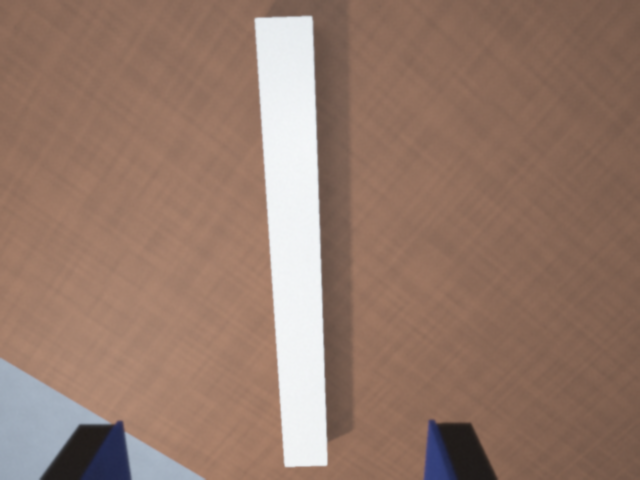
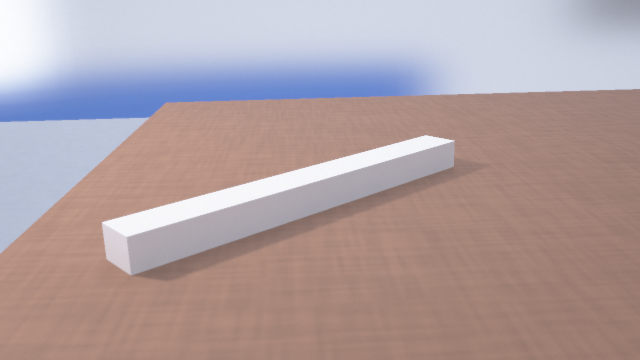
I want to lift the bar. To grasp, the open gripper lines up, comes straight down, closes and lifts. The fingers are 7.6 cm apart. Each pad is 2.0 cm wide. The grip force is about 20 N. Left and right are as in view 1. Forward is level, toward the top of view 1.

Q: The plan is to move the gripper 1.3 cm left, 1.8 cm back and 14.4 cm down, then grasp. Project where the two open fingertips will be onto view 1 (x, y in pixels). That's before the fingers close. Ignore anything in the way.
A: [207, 291] and [342, 290]

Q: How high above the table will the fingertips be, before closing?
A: 2.4 cm

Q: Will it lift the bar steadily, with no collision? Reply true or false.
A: false
